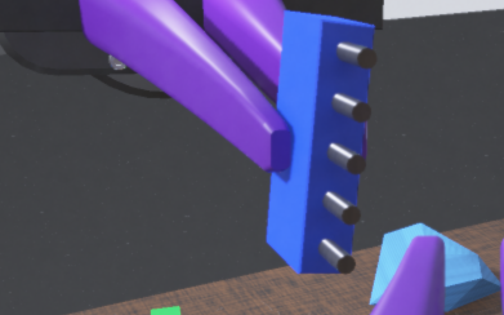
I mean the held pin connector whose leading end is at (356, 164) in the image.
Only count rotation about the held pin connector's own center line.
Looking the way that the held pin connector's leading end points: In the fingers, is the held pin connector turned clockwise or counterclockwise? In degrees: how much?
7 deg counterclockwise

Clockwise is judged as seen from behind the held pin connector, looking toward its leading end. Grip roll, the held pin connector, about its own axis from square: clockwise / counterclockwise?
Counterclockwise
